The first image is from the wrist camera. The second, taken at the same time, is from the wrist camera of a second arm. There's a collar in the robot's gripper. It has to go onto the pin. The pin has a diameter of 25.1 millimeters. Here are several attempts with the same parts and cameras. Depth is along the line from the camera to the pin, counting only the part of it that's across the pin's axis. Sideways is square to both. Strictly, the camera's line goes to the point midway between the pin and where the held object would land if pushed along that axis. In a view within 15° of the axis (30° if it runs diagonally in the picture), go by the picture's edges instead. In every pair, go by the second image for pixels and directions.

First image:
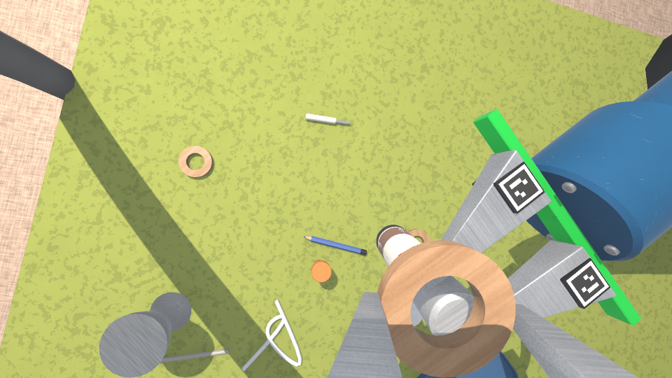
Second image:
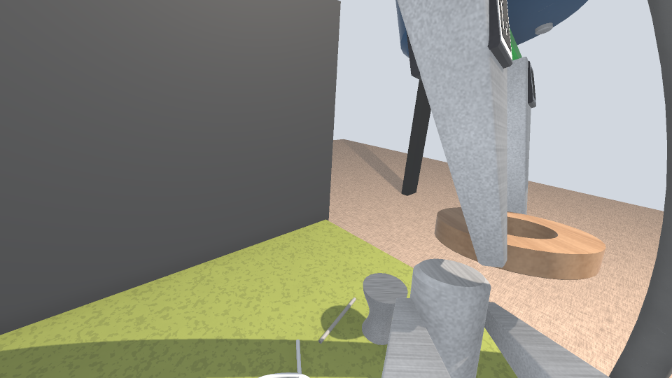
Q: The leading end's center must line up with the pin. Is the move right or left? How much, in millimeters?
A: left, 15.2 mm

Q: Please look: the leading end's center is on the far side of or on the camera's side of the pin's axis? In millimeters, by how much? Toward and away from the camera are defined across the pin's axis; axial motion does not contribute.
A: far side, 12.3 mm
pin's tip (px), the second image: (450, 271)
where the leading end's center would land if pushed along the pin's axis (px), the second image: (501, 270)
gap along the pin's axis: 9.7 mm

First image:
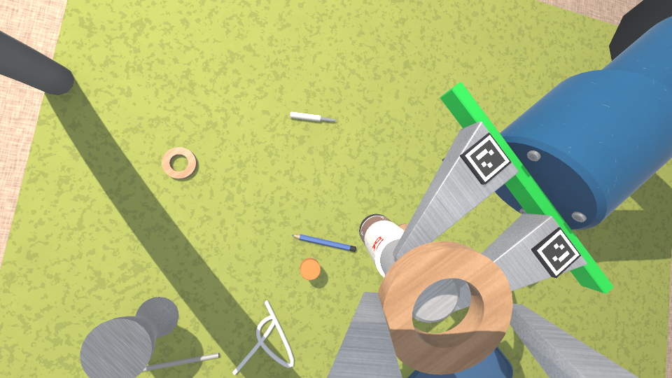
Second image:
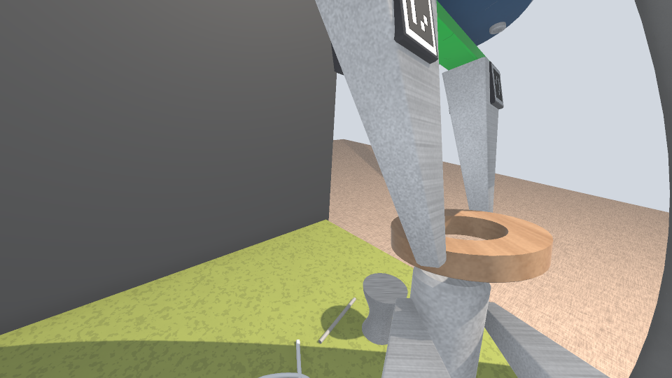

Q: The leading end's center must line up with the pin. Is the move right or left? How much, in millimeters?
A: left, 2.2 mm
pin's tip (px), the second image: (450, 271)
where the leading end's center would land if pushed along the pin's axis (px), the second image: (457, 271)
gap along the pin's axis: 9.0 mm

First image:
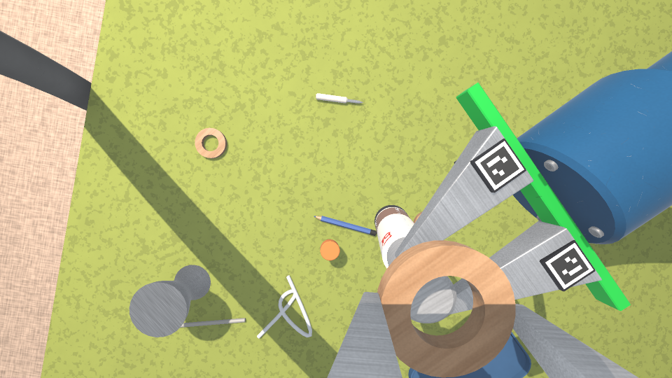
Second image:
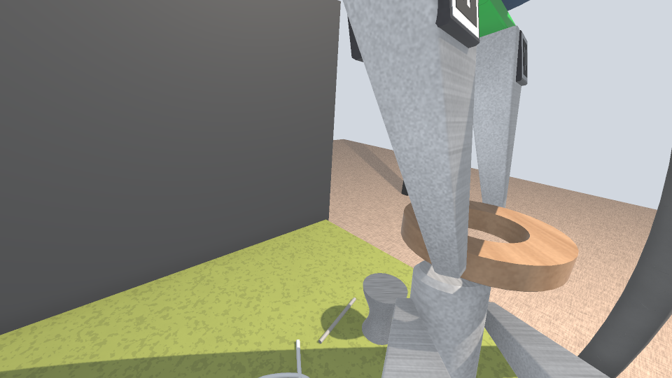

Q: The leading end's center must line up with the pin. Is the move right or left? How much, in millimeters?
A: left, 5.9 mm

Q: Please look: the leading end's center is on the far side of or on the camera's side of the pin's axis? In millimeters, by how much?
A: camera's side, 1.6 mm
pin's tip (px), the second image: (450, 271)
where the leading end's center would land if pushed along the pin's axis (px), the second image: (469, 277)
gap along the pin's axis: 12.0 mm

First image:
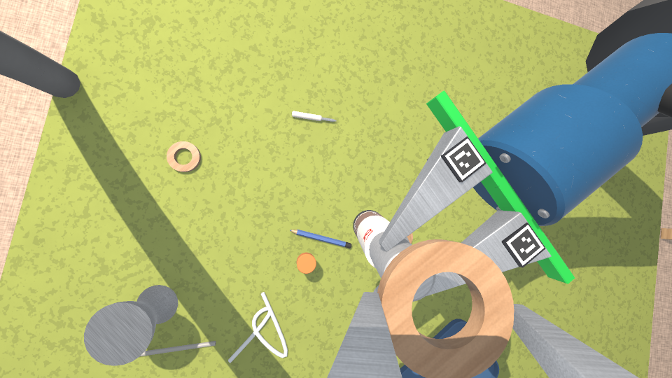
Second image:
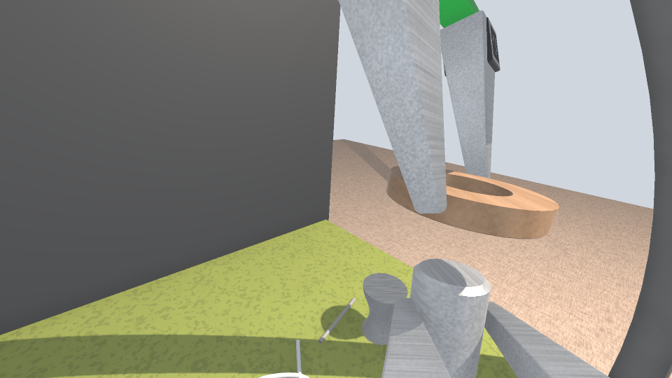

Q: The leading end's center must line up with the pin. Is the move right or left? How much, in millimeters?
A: right, 0.4 mm

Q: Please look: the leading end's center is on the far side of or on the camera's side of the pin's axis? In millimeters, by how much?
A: camera's side, 2.9 mm
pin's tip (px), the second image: (450, 271)
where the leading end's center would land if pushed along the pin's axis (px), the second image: (449, 274)
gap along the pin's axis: 24.4 mm

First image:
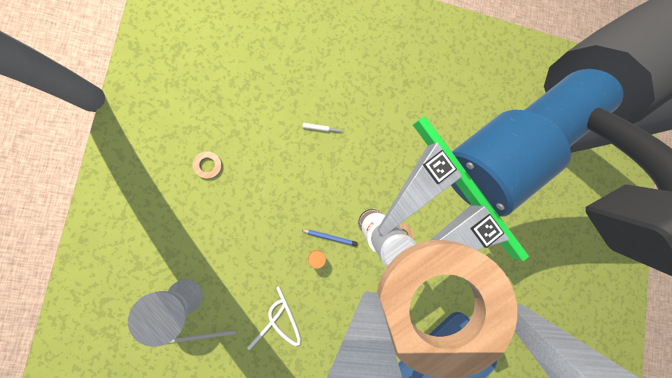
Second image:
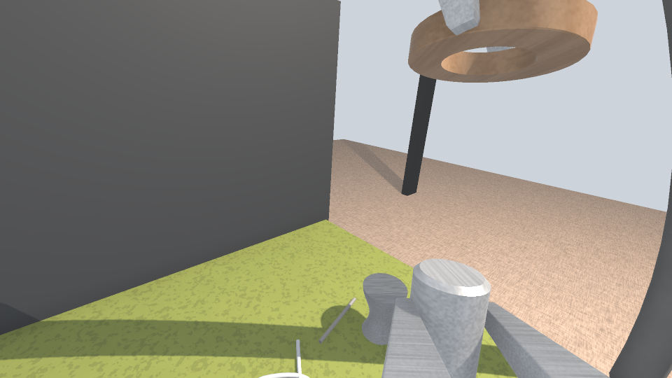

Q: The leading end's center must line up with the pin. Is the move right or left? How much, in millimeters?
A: left, 1.6 mm

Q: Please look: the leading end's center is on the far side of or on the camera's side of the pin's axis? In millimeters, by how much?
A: far side, 2.6 mm
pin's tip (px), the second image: (450, 271)
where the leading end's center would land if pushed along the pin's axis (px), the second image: (456, 269)
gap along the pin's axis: 69.5 mm

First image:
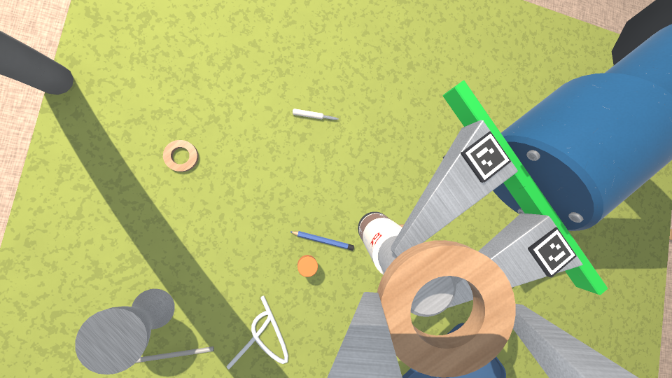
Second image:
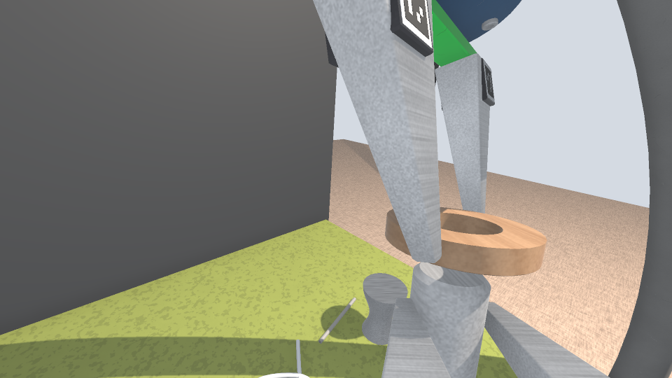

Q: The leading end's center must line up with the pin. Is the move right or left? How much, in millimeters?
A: 0.0 mm

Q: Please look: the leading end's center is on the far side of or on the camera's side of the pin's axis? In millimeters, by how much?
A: 0.0 mm
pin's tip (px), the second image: (450, 271)
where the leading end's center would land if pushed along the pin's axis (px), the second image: (450, 271)
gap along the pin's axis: 10.4 mm
